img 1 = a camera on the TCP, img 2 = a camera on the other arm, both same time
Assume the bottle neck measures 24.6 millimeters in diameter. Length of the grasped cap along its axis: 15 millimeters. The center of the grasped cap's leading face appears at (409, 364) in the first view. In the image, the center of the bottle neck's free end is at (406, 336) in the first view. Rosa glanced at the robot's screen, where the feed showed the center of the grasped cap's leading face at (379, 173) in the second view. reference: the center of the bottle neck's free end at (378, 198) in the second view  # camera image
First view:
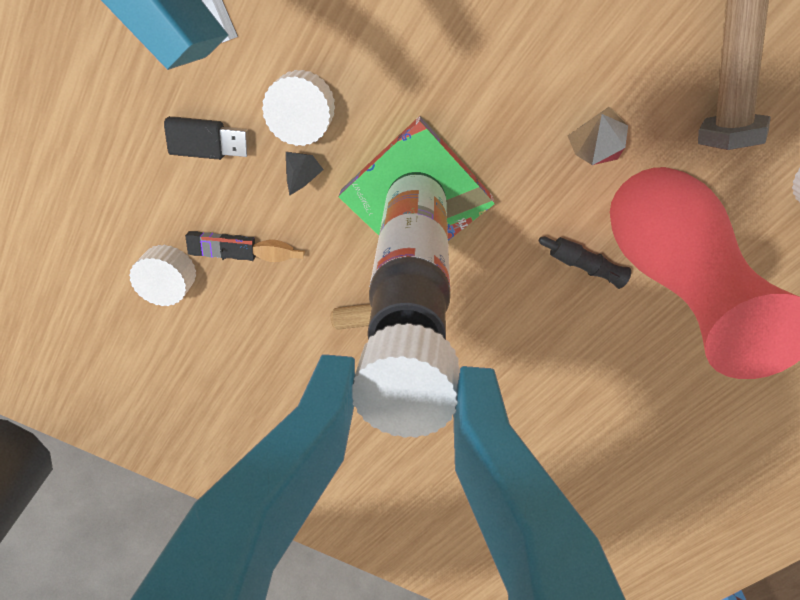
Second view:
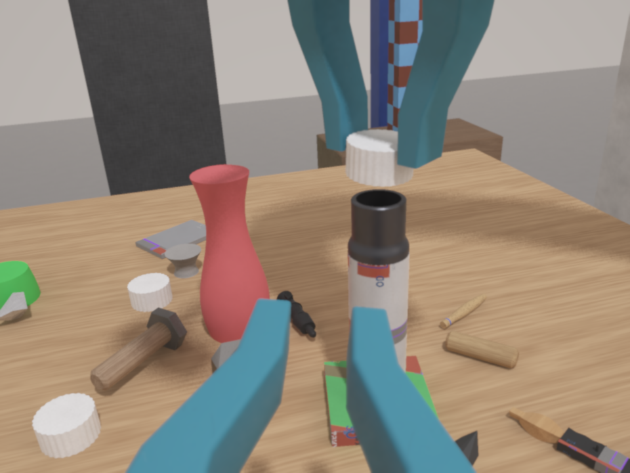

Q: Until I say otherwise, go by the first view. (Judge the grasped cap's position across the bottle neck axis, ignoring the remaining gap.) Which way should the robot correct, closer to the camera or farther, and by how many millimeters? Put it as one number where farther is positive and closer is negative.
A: -2.2 mm
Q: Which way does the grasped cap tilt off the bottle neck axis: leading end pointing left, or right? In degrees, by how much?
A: 4° right
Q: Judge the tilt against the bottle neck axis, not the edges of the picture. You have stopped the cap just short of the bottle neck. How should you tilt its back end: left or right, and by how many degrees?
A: Right, 4°
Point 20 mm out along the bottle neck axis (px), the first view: (403, 379)
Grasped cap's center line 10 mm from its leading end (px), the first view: (405, 386)
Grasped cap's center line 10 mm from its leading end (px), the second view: (380, 151)
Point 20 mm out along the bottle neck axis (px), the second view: (378, 154)
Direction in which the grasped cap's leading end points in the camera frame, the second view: [-0.01, 0.88, 0.48]
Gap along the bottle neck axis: 10.7 mm
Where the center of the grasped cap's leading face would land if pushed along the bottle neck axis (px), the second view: (378, 196)
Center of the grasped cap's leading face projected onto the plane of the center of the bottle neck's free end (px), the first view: (411, 342)
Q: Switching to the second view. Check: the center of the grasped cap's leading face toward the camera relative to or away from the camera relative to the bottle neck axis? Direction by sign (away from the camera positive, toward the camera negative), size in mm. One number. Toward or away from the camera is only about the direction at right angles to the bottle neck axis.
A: +2.6
